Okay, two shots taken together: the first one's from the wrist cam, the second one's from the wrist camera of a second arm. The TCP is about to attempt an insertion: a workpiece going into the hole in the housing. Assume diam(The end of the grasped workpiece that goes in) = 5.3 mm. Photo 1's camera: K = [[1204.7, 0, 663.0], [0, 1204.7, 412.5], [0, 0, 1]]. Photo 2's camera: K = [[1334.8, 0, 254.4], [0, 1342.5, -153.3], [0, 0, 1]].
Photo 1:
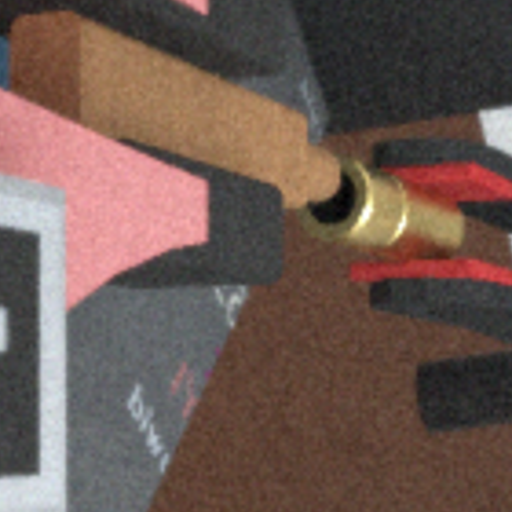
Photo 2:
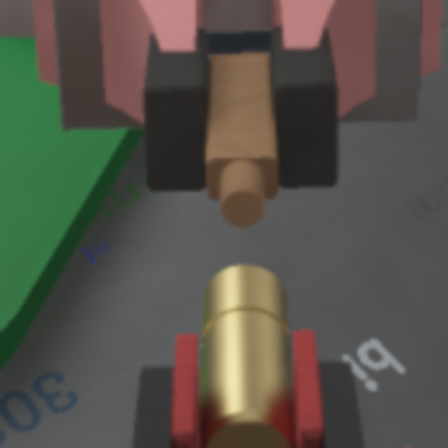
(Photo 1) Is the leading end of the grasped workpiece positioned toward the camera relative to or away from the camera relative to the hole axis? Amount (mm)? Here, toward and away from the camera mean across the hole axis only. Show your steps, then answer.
Photo 1: tip at (317, 175), hole at (331, 197)
Photo 2: tip at (242, 209), hole at (244, 299)
Let g be the gap along the axis, d the offset away from photo 1's camera, and s the offset downward in photo 1
s ≈ -1.6 mm
In photo 1 it looks 1.8 mm out along the axis: 0.53 g + 0.85 d + 0.01 s = 1.8
In photo 2 it looks 10.2 mm out along the axis: 0.59 g - 0.76 d - 0.27 s = 10.2
Solving: g = 10.7 mm, d = -4.5 mm
=> Toward, 4.5 mm
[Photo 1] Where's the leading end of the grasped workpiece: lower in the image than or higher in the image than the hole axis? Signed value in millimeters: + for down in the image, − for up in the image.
-1.6
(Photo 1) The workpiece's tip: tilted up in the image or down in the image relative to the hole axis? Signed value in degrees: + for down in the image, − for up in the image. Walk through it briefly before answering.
Tip at (317, 175)
30 mm back along its center line: (99, 96)
If it were straight, that would be at (99, 97)
The difference has a component of 0.7 px up in the image
At about 13.61 px/mm, that's 0.7 / 13.61 = 0.1 mm
Its rear end leans asin(0.1 / 30) = 0° that way
=> 0
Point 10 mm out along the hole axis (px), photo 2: (243, 247)
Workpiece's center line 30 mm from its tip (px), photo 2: (240, 89)
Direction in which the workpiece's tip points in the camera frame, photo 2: [0.02, 0.30, -0.95]
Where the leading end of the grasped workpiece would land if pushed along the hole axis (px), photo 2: (244, 262)
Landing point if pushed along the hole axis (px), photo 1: (371, 194)
